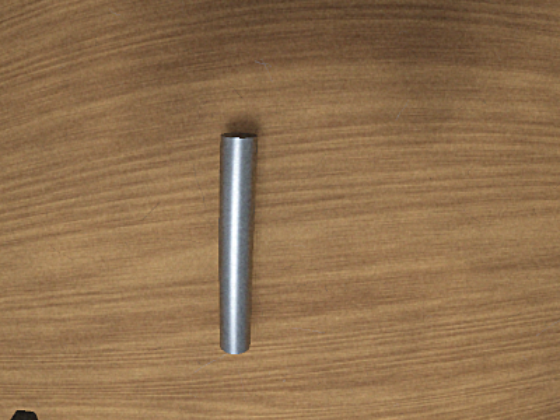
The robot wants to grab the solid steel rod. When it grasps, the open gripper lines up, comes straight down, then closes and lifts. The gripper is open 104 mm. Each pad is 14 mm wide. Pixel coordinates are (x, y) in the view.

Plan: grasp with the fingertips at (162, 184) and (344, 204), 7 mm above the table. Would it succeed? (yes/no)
yes
